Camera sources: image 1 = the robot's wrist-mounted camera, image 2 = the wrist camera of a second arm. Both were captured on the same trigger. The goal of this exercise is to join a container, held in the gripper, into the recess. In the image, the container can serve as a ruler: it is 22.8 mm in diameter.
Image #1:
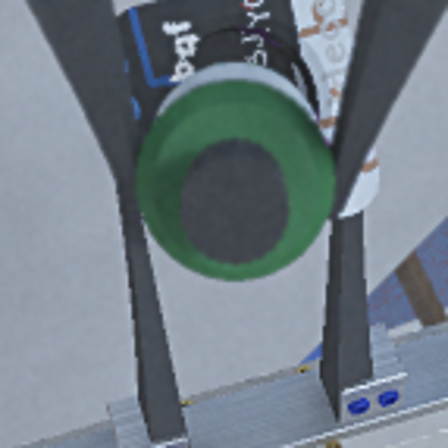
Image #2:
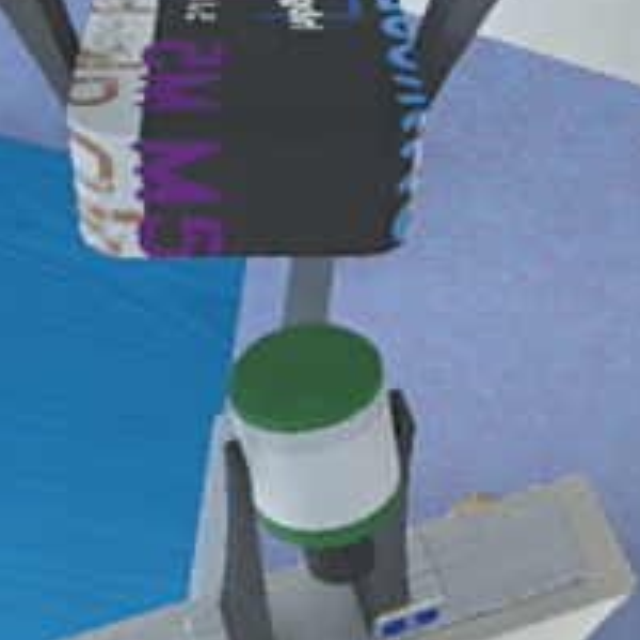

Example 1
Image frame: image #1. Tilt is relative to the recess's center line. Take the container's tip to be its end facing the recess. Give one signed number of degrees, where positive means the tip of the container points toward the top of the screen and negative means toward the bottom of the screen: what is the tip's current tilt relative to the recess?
10

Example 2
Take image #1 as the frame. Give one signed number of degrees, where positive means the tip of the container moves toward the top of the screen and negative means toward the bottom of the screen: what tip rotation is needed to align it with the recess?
-10

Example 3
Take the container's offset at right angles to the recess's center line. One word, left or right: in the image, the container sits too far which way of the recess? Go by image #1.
left

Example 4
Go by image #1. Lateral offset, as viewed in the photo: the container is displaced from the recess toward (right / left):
Left

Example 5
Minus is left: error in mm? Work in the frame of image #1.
-6 mm

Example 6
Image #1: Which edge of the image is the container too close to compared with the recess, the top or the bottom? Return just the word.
bottom

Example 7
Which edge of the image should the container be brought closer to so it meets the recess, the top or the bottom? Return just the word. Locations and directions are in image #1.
top

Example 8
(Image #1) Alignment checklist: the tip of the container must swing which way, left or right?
left

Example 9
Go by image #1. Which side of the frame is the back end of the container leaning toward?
Left

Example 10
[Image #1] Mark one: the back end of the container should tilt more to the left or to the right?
right
